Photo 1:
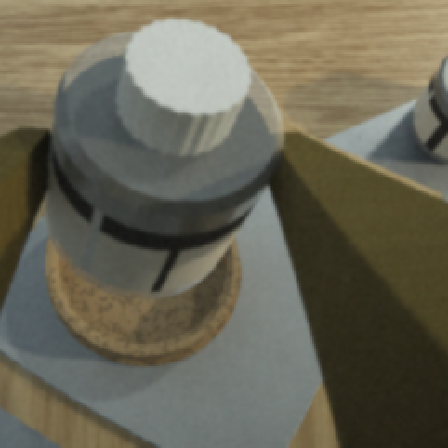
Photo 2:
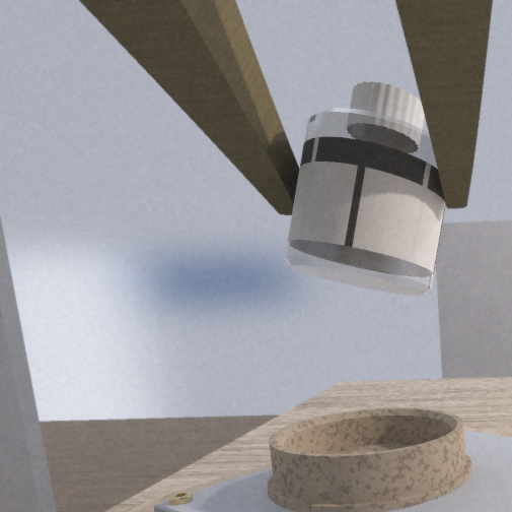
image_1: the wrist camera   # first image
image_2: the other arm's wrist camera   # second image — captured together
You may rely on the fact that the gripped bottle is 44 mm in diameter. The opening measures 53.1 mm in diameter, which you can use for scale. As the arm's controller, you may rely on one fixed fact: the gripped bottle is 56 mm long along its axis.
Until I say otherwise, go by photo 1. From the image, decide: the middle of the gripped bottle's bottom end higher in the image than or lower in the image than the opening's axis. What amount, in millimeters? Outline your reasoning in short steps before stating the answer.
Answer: Bottom at (137, 217), opening at (141, 260)
Gap along the axis ≈ 47.2 mm
Pushed straight in, it lands at (144, 264)
Its miss has a component of 3.7 px down in the image
Scale that way ≈ 3.03 px/mm
Offset = 3.7 / 3.03 = 1.2 mm
=> Lower, 1.2 mm

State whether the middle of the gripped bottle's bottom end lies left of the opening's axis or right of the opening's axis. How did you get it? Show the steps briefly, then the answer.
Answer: Bottom at (137, 217), opening at (141, 260)
Gap along the axis ≈ 47.2 mm
Pushed straight in, it lands at (144, 264)
Its miss has a component of 2.7 px right
Scale that way ≈ 3.22 px/mm
Offset = 2.7 / 3.22 = 0.8 mm
=> Right

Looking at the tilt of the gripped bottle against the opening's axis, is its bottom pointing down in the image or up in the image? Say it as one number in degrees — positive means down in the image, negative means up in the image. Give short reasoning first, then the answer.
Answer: Bottom at (137, 217)
50 mm back along its center line: (181, 86)
If it were straight, that would be at (123, 123)
The difference has a component of 42.9 px up in the image
At about 5.04 px/mm, that's 42.9 / 5.04 = 8.5 mm
Its tail end leans asin(8.5 / 50) = 10° that way, so its bottom points down in the image
=> 10

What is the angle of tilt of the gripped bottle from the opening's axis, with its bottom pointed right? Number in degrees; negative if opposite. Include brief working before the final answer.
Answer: Bottom at (137, 217)
50 mm back along its center line: (181, 86)
If it were straight, that would be at (123, 123)
The difference has a component of 56.3 px right
At about 5.8 px/mm, that's 56.3 / 5.8 = 9.7 mm
Its tail end leans asin(9.7 / 50) = 11° that way, so its bottom points left
=> -11
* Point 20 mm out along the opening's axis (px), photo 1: (139, 243)
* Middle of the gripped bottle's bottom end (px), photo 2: (359, 281)
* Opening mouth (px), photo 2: (369, 428)
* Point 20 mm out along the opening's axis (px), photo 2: (364, 367)
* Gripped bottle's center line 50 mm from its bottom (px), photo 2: (386, 120)
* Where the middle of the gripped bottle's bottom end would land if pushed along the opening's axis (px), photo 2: (371, 429)

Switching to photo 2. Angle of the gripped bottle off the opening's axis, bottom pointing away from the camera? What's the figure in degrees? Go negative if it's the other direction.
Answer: -6

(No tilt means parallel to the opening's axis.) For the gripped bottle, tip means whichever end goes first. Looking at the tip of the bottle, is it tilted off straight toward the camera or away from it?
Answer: Toward
